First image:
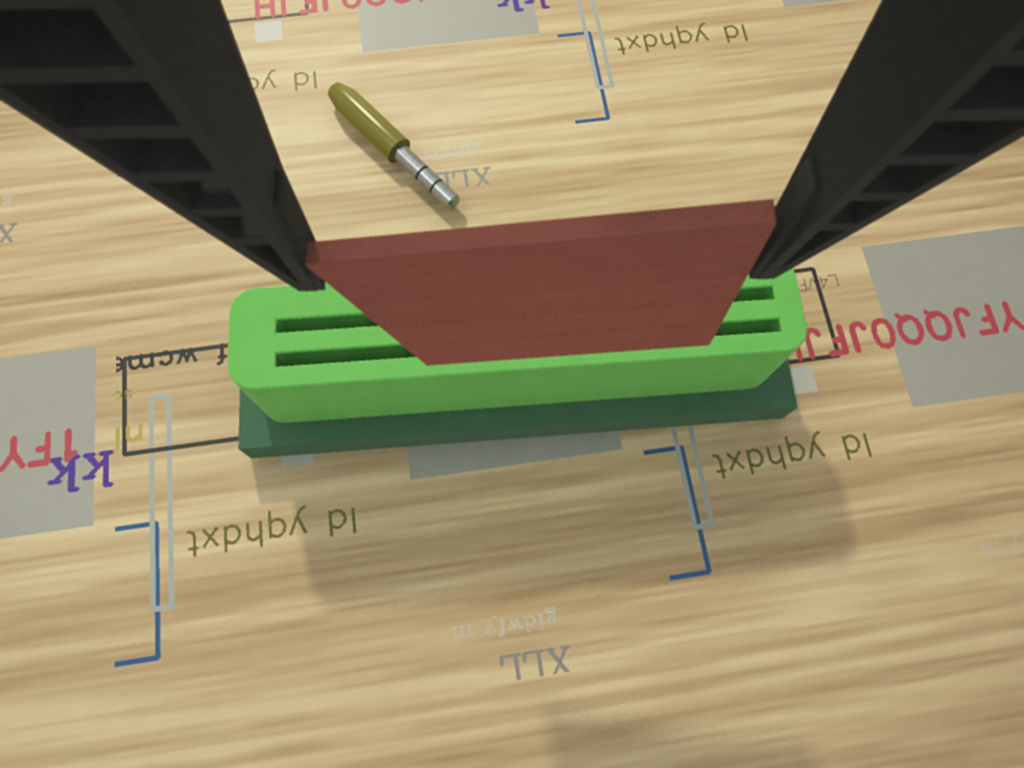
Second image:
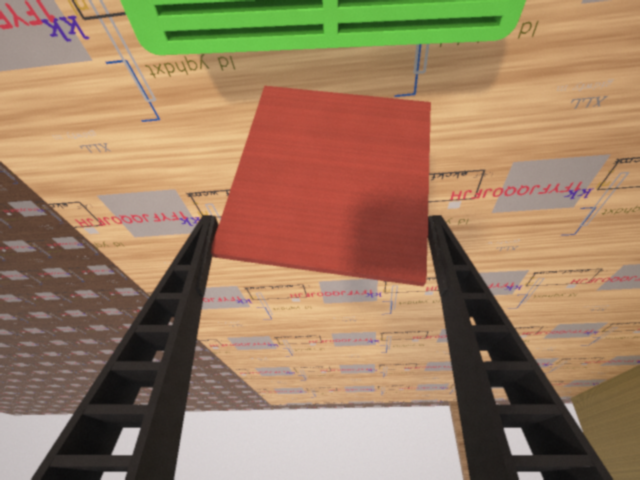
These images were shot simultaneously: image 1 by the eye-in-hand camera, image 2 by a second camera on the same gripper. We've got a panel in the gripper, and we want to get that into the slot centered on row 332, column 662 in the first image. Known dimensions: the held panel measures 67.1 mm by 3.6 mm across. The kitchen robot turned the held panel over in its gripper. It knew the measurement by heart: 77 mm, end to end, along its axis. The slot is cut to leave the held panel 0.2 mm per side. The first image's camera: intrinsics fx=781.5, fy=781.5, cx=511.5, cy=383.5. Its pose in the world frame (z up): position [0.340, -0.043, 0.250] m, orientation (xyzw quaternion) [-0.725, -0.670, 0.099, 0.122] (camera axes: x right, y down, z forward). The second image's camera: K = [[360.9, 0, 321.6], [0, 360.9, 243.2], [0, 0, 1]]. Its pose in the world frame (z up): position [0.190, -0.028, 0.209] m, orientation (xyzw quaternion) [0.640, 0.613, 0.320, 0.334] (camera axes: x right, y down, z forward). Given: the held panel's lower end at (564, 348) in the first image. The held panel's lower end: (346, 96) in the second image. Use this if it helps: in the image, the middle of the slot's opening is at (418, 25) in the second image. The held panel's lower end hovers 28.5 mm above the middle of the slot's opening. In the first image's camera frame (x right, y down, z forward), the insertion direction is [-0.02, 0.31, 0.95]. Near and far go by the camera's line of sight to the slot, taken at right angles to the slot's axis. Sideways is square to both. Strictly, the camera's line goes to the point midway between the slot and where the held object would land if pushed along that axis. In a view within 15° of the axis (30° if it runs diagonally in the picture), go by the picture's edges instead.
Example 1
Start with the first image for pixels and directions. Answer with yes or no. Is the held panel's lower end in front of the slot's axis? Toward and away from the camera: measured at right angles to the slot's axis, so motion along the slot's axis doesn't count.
yes
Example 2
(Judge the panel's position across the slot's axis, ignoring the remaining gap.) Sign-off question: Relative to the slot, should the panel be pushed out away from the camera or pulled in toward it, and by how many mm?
Out away from the camera, 26.2 mm
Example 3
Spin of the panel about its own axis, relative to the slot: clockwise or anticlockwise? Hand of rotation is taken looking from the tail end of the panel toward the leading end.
clockwise
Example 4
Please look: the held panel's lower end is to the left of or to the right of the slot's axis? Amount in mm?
21.6 mm left
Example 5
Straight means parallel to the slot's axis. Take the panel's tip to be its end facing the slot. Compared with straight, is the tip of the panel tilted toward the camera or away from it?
The tip is tilted 11° away from the camera.
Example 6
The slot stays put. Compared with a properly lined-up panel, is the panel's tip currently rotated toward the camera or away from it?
The tip is rotated 11° away from the camera.
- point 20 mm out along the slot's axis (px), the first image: (678, 303)
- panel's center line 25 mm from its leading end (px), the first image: (557, 322)
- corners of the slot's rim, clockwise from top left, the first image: (541, 334), (779, 318), (782, 331), (543, 347)
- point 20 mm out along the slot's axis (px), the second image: (426, 49)
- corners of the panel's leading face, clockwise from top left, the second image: (264, 85), (430, 101), (428, 108), (265, 92)
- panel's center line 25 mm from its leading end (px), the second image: (337, 143)
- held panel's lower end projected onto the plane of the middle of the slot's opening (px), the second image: (343, 59)
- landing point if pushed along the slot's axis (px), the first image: (556, 385)
